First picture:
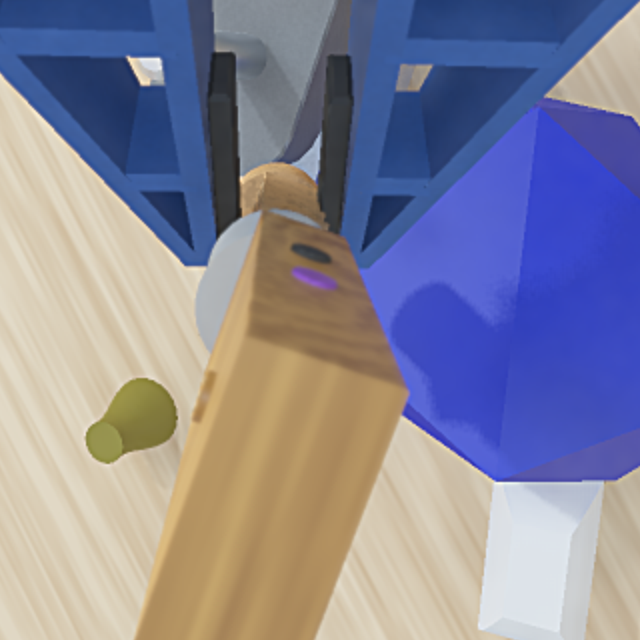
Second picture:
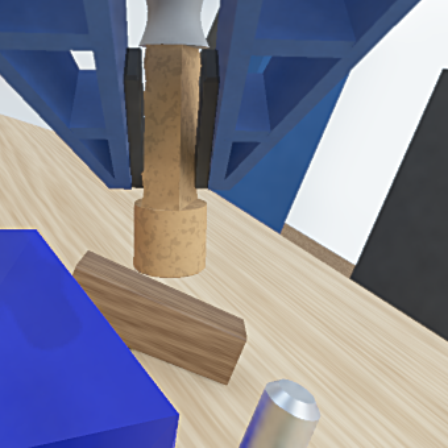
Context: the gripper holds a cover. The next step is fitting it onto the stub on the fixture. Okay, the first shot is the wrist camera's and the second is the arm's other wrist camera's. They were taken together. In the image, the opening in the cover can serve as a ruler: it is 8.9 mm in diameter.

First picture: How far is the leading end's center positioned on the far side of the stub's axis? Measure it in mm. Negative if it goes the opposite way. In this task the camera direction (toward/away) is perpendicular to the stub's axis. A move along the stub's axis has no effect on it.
-17
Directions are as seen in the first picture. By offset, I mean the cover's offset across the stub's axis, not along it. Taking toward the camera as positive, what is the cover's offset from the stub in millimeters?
17 mm
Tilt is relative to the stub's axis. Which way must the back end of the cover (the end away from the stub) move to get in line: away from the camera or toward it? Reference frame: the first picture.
Away from the camera
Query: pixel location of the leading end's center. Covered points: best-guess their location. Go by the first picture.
[277, 209]
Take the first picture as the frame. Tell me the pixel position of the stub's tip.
[154, 51]
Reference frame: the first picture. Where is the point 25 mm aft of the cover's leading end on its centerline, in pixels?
[275, 246]
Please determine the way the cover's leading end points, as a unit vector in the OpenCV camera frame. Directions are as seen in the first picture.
[-0.05, -0.12, 0.99]
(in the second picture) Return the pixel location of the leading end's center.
[169, 266]
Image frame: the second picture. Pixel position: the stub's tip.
[296, 391]
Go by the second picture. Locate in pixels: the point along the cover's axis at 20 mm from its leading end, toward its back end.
[171, 152]
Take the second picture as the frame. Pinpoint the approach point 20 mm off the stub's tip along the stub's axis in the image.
[354, 260]
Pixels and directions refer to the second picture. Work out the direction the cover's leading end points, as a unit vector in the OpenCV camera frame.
[-0.02, 1.00, 0.08]
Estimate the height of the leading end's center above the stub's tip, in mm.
4 mm
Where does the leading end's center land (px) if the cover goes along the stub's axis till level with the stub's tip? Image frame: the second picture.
[161, 285]
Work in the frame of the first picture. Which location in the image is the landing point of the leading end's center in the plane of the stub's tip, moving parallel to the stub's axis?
[286, 205]
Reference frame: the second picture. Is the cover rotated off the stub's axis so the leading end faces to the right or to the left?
right
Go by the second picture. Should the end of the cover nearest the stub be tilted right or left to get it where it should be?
left
